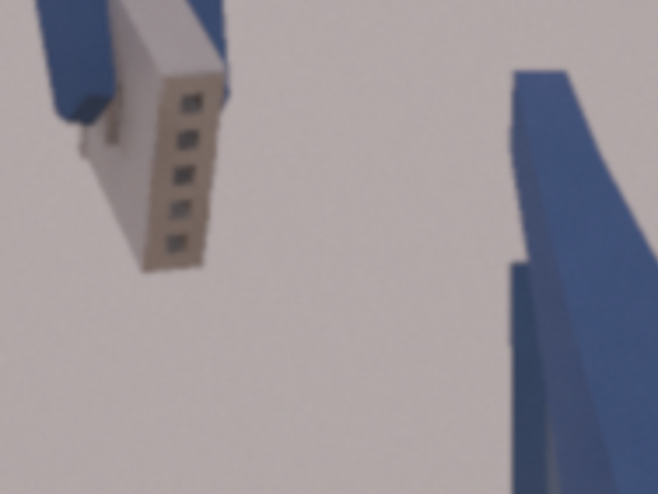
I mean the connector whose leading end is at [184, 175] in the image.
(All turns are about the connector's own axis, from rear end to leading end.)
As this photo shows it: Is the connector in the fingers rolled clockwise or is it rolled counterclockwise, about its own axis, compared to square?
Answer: Counterclockwise
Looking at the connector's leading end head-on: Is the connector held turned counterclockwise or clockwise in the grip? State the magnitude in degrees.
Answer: Counterclockwise, 13°
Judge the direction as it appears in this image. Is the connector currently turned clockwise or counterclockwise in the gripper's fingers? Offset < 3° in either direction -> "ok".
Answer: Counterclockwise
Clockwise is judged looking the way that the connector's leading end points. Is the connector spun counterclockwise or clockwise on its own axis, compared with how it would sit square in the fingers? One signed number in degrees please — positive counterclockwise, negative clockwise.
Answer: -13
